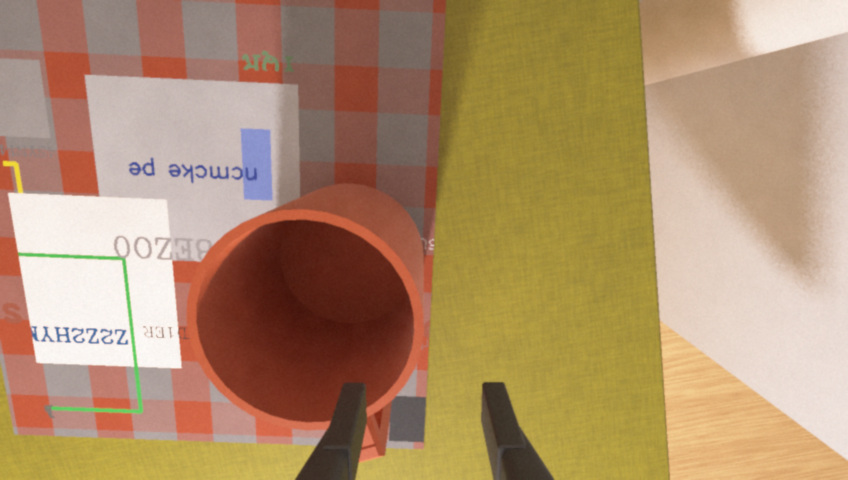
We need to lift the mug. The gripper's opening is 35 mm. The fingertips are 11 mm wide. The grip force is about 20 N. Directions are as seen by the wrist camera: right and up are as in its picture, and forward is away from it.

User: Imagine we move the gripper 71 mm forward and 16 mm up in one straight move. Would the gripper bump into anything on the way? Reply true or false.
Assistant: false
